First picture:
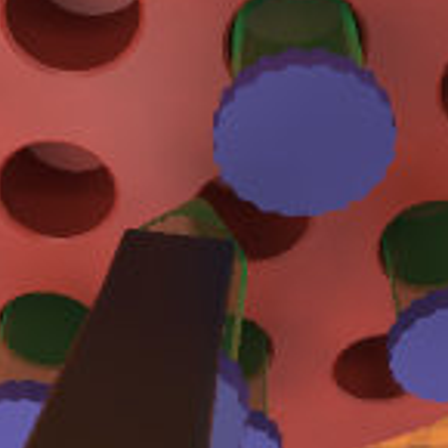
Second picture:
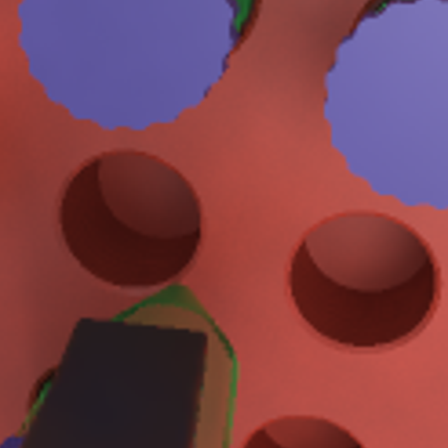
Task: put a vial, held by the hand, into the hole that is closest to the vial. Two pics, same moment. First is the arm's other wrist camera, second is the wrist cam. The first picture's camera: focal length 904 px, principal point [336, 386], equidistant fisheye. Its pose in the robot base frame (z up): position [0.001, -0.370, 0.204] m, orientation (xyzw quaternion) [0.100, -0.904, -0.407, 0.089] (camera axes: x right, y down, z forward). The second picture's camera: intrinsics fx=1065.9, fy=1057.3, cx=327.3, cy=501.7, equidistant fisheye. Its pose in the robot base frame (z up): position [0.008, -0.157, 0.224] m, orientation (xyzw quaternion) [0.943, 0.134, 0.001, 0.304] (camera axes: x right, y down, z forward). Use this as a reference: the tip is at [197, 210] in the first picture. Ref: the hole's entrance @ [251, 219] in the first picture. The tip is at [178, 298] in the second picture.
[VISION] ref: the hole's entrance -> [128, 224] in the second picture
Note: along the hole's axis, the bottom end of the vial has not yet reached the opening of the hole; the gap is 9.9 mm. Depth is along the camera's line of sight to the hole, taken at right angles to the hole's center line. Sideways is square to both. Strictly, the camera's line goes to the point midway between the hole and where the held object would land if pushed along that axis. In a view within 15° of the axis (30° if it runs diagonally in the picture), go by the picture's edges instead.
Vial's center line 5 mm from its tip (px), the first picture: [195, 222]
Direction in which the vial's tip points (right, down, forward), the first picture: [0.00, -0.67, 0.74]

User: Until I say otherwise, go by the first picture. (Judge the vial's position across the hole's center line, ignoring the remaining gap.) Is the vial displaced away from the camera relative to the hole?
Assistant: No
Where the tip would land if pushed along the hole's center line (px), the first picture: [199, 184]
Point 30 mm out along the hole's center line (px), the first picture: [252, 306]

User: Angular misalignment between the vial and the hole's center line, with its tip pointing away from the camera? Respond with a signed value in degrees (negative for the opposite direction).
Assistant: +7

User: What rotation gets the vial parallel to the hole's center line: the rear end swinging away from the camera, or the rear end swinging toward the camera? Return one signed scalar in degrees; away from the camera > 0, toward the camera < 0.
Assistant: +7
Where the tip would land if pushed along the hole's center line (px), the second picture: [188, 278]
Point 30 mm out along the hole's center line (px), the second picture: [85, 285]

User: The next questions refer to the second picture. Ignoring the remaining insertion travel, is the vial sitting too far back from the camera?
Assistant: Yes.

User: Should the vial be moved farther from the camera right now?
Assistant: No

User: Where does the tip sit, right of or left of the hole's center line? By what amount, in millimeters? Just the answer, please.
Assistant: Right, 16 mm
